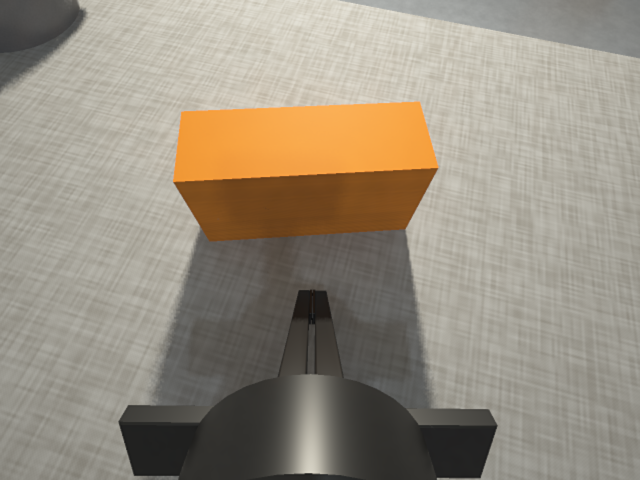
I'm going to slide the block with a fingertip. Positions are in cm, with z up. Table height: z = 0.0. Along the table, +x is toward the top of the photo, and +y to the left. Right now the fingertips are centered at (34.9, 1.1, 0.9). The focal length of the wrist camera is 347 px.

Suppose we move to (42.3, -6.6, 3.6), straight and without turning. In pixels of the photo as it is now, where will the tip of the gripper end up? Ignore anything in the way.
(469, 136)

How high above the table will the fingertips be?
3.6 cm

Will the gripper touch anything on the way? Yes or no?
Yes

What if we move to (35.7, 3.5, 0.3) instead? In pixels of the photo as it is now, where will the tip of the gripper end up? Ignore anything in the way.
(264, 282)
